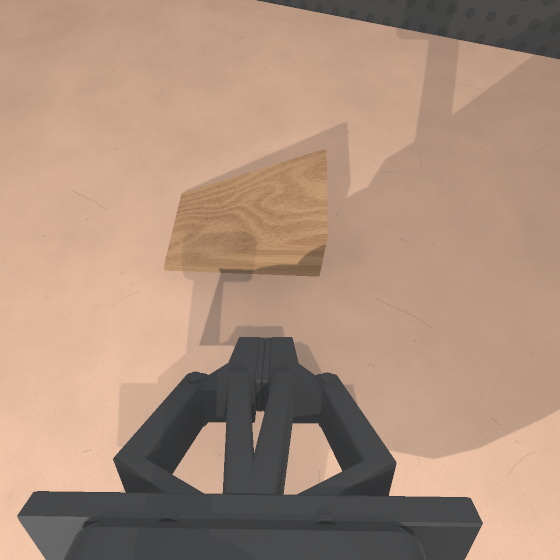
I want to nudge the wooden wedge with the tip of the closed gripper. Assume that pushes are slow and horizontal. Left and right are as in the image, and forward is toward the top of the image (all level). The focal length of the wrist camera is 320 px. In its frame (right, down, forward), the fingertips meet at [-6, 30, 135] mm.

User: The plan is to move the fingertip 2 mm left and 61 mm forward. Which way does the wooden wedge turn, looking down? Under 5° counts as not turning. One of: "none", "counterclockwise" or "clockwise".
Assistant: none

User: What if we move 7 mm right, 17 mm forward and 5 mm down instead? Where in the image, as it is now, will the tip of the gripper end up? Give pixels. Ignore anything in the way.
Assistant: [281, 317]

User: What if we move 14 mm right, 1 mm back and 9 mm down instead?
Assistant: [298, 357]

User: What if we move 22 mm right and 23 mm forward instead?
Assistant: [315, 299]
